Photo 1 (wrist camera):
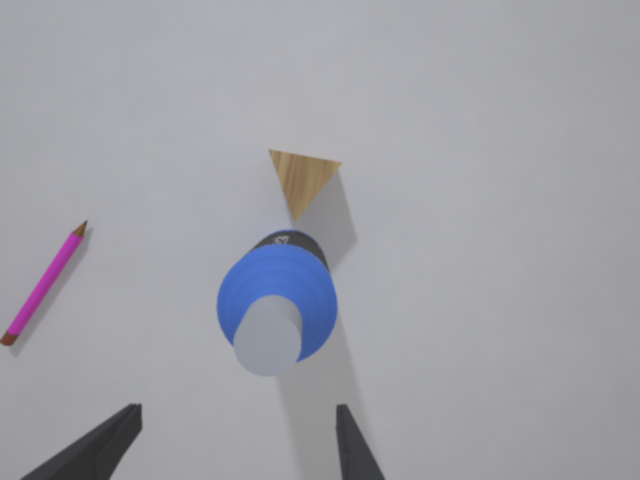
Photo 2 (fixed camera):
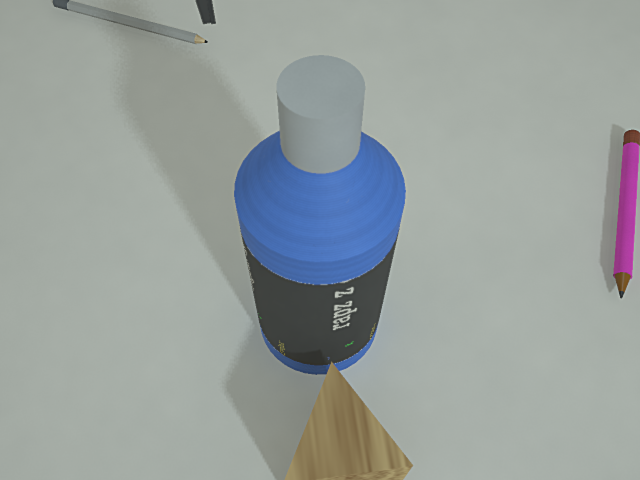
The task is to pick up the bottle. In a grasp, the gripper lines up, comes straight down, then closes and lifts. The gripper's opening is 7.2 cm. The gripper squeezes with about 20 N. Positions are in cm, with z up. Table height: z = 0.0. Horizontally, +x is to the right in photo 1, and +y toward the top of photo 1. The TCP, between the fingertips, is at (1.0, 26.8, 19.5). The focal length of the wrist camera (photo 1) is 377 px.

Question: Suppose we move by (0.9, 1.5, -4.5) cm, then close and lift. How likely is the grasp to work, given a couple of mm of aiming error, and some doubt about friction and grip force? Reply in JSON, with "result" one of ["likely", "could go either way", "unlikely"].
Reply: {"result": "likely"}

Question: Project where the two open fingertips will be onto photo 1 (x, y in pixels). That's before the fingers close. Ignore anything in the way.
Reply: (199, 334) and (347, 335)

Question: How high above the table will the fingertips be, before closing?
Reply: 15.0 cm

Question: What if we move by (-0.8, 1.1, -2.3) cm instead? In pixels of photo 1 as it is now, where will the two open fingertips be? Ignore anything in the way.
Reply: (144, 362) and (312, 363)

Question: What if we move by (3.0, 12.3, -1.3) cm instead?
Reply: (221, 84) and (412, 90)

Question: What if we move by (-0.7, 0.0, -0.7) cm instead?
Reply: (132, 406) and (317, 407)

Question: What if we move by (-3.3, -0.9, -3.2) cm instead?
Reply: (99, 396) and (258, 396)

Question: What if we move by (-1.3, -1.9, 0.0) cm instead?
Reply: (109, 463) and (301, 463)

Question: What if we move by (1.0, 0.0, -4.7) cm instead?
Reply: (203, 361) and (348, 362)

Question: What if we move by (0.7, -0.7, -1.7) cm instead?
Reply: (178, 408) and (349, 408)

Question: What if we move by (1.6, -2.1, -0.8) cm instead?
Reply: (195, 452) and (374, 452)
